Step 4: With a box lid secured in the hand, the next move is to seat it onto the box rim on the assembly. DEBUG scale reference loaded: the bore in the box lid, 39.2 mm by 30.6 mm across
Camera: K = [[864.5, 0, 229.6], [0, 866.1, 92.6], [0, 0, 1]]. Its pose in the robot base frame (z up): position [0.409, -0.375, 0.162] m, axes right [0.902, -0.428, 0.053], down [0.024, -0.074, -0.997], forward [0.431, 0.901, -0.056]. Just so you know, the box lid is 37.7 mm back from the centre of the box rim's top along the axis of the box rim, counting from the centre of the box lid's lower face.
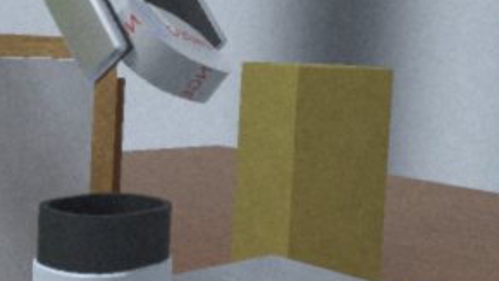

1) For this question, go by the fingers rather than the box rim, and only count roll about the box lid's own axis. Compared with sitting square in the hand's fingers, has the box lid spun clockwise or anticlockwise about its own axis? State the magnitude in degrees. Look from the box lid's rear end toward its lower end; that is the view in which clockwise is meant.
Clockwise, 7.7°
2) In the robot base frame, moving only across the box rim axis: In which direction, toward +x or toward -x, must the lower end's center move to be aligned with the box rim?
-x
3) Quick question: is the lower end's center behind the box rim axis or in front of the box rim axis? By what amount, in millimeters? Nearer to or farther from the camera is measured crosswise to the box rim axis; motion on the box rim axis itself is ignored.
Hard to tell from this view: somewhere between 26 mm behind and 37 mm behind. I'd look again from closer, or from another side.
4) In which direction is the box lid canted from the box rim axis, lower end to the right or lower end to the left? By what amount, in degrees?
Left, 32.6°
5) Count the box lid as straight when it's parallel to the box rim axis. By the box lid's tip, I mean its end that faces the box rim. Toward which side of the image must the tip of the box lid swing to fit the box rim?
Right
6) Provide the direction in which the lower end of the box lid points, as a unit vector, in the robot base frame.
[-0.43, 0.41, -0.80]
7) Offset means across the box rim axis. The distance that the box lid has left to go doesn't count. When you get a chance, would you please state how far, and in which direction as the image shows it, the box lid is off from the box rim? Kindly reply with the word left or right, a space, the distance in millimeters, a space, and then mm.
right 13 mm
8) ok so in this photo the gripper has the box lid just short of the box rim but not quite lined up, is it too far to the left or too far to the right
too far to the right
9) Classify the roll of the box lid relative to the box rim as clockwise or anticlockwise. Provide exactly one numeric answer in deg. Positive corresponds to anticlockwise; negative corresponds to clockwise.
-2.1
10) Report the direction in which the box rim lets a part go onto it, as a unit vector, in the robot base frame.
[0.00, 0.00, -1.00]
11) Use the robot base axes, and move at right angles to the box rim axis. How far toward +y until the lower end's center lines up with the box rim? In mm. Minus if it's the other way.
-27
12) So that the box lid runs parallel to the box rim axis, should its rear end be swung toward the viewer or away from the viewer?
Away
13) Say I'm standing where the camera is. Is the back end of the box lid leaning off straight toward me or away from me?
Toward
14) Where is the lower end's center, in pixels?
(156, 67)
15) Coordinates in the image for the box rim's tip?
(106, 203)
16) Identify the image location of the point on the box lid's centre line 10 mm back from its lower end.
(175, 42)
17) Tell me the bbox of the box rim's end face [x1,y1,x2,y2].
[38, 192, 171, 217]
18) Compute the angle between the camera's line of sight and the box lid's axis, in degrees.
74.9°
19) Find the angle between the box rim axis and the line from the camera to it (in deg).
79.2°
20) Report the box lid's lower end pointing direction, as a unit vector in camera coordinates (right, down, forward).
[-0.60, 0.76, 0.23]
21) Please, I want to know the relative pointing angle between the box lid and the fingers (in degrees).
73.0°
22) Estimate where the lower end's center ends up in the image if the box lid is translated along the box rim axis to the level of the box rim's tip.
(150, 185)
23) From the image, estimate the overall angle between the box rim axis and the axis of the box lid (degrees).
36.4°
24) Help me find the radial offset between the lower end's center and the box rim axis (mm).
35 mm
